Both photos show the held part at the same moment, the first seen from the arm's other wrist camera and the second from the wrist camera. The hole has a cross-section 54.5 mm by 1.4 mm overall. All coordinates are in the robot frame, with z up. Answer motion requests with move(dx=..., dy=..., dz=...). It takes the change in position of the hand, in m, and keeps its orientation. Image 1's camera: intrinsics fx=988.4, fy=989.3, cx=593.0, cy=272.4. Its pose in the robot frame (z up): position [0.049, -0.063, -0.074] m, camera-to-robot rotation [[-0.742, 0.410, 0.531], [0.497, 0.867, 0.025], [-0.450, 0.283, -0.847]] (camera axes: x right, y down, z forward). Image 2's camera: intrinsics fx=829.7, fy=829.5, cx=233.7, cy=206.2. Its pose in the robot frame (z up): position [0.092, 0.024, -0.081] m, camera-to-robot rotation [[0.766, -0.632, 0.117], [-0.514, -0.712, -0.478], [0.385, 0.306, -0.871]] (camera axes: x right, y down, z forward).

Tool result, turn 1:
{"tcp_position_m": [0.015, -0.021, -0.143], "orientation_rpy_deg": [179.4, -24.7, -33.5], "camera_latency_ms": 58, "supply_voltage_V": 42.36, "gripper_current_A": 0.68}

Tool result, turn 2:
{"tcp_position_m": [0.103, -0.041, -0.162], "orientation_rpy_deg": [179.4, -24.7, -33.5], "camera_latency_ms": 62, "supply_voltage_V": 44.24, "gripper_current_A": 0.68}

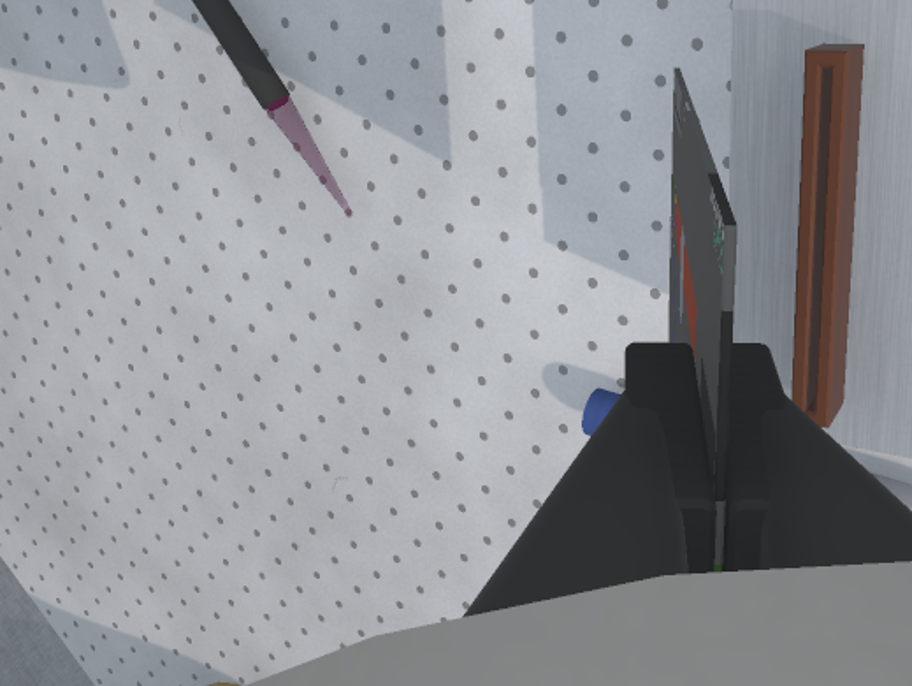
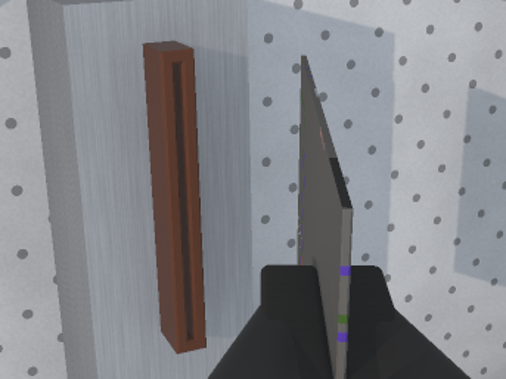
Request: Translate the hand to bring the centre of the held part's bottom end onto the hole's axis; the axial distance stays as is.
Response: move(dx=-0.019, dy=0.012, dz=0.000)
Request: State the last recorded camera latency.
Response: 62 ms
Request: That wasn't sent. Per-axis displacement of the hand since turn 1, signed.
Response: [0.088, -0.020, -0.019]
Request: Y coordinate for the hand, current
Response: -0.041 m
